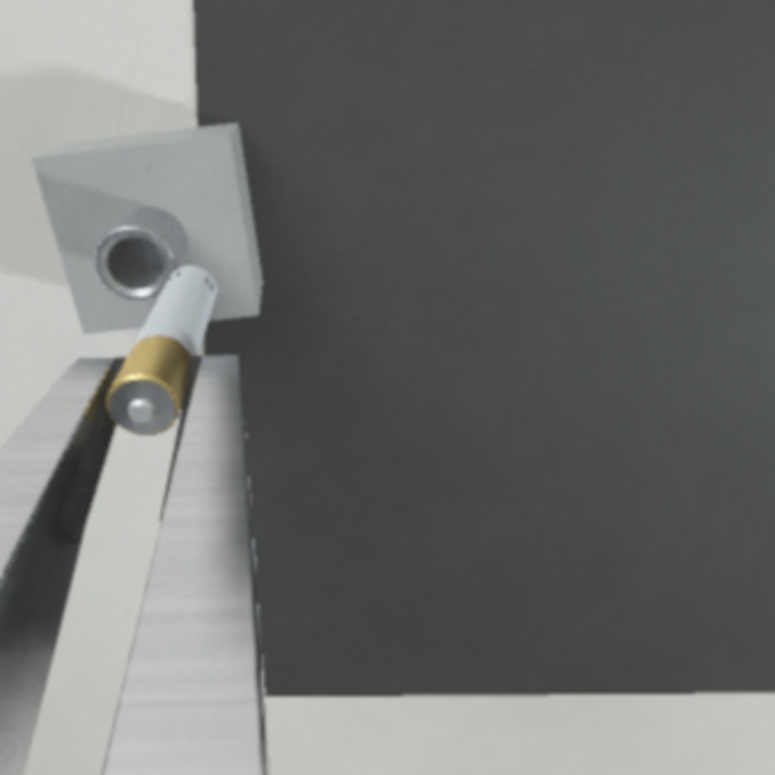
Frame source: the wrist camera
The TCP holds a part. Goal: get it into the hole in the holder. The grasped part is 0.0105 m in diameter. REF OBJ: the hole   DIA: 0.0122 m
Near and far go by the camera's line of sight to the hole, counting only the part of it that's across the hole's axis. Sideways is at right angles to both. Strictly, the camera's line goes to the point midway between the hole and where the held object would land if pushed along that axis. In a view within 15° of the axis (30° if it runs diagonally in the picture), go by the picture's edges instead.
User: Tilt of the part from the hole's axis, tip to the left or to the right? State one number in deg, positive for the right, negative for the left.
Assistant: 0

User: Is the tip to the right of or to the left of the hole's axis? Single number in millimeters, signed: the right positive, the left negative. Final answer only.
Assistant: +12.9

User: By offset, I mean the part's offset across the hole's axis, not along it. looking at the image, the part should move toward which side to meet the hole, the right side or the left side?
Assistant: the left side

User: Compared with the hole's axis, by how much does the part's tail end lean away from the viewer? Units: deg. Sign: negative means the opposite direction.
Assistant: 0

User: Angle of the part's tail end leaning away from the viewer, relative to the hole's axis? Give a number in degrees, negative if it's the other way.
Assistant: 0

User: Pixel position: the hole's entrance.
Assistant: (134, 265)

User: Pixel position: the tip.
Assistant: (192, 287)

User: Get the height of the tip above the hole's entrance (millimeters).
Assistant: 1.4 mm

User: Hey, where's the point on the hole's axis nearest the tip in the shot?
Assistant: (132, 268)

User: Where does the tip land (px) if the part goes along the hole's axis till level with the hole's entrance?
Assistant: (193, 285)

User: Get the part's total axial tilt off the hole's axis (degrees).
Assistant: 0°

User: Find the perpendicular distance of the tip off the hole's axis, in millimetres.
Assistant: 13.1 mm
